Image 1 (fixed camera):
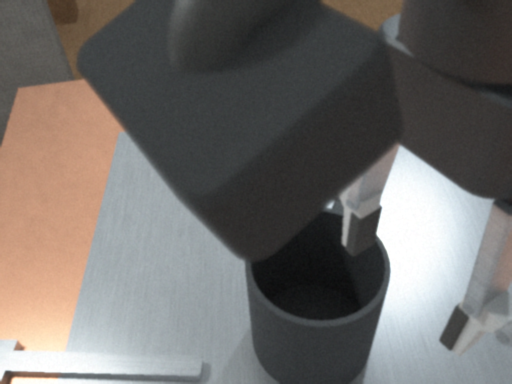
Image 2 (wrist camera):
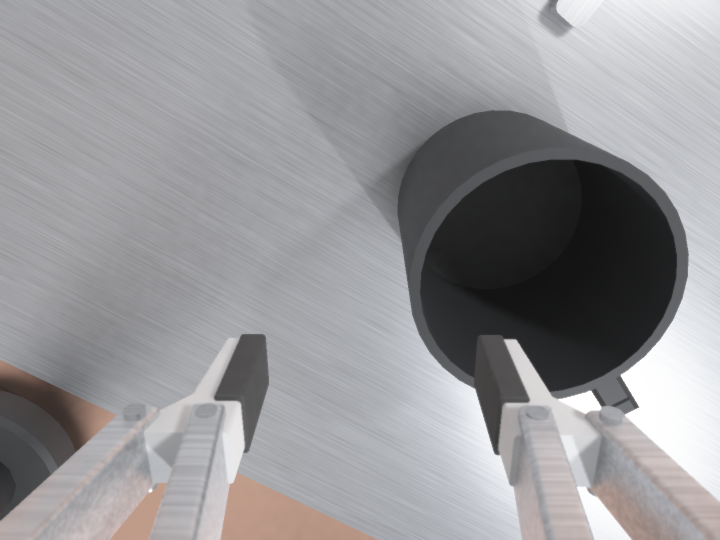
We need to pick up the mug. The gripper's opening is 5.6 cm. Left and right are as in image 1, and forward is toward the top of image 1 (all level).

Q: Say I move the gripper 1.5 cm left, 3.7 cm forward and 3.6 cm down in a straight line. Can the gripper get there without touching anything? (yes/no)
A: yes
